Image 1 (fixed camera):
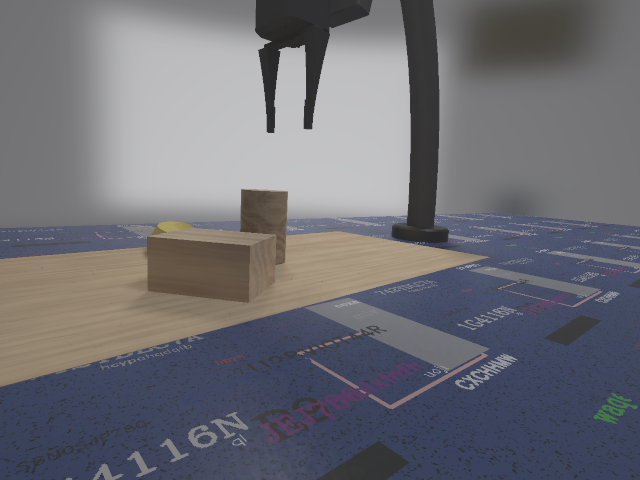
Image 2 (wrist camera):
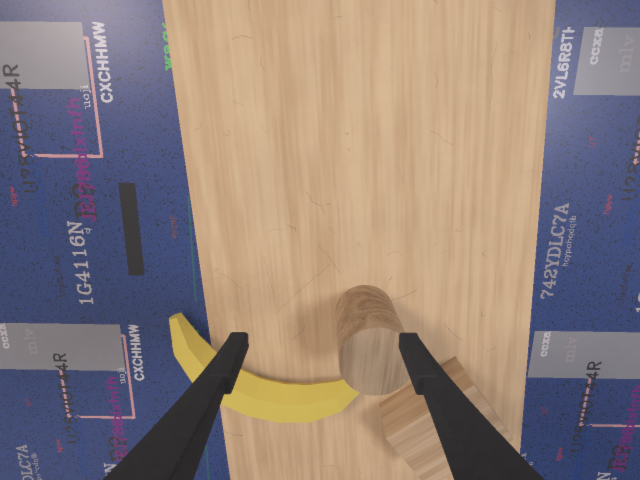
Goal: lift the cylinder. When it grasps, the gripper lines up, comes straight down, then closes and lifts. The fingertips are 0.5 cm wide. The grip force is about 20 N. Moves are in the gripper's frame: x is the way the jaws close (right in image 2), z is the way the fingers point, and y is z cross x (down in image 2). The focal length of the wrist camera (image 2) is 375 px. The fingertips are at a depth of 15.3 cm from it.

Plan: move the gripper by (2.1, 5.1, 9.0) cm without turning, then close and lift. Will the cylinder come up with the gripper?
No.
